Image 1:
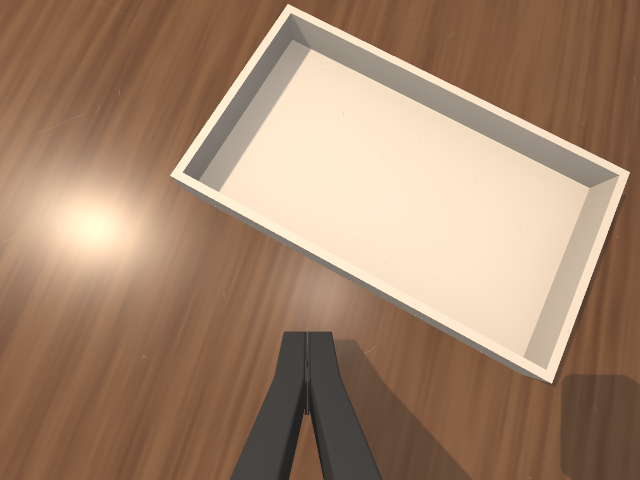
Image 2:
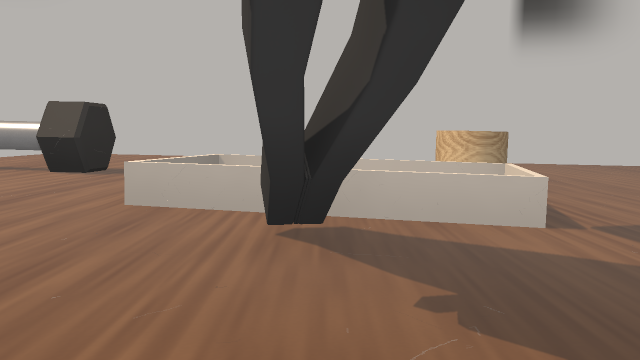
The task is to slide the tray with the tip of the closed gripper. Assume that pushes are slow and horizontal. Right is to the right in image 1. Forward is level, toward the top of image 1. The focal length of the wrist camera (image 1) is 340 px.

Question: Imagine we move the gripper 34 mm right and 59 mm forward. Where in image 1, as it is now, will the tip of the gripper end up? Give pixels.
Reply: [380, 220]

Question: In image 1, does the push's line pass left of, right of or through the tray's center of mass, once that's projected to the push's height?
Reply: Through it

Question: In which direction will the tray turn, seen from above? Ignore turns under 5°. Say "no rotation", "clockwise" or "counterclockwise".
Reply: no rotation
